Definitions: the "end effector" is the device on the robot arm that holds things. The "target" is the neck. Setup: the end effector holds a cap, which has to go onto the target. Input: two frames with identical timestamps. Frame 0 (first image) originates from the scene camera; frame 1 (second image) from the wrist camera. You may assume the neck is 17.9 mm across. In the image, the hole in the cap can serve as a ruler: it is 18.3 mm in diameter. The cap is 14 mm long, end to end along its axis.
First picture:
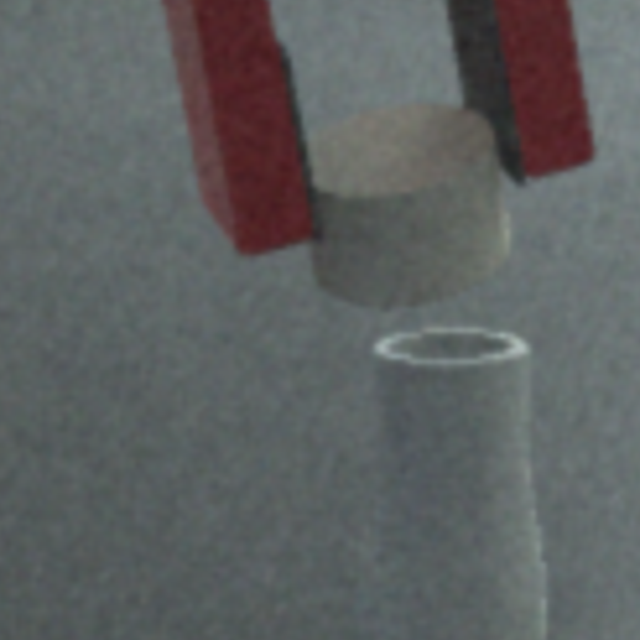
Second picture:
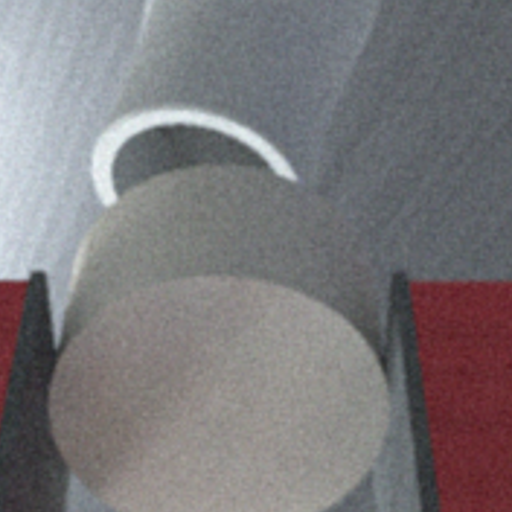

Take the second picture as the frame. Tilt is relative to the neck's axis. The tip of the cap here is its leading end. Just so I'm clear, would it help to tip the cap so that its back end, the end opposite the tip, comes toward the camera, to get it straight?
No
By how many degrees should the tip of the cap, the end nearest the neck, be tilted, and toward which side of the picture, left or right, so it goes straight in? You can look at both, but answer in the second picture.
8° to the right
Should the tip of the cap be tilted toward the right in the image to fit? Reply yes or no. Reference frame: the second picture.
yes
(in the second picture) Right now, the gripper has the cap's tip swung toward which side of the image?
Left
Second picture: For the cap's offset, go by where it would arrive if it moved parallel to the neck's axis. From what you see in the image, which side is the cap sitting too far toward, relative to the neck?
The right
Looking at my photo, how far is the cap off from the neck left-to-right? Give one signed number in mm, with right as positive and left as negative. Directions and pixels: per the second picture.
+4.3 mm
